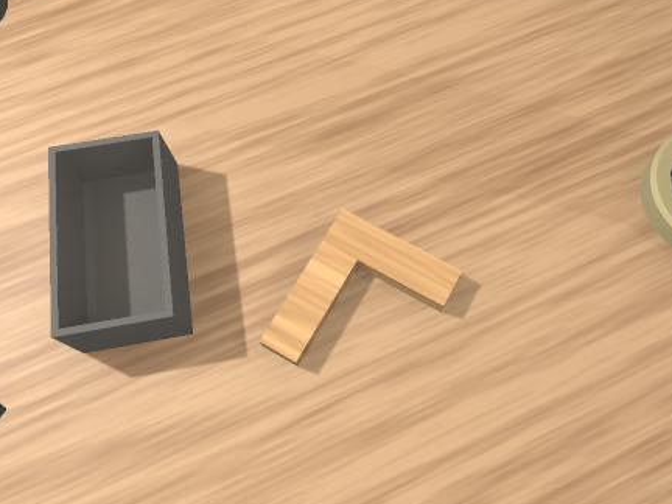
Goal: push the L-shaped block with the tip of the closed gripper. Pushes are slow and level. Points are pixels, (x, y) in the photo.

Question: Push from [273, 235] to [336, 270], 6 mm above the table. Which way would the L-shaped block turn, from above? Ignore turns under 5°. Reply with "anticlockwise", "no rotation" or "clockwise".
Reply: no rotation
